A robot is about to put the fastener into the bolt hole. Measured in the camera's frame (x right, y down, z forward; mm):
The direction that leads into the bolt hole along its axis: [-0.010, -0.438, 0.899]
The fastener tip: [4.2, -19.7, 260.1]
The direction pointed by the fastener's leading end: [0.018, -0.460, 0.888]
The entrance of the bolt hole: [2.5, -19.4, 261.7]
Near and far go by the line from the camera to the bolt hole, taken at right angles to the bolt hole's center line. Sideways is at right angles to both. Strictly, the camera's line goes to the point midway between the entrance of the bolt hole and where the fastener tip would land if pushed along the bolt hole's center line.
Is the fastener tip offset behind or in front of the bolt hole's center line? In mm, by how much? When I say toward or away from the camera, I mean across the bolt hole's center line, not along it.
In front, 1 mm
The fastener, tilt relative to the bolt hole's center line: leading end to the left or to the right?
Right
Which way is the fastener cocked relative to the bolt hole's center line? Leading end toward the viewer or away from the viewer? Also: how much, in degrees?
Toward, 1°
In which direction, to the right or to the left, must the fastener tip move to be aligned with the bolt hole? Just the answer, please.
Left
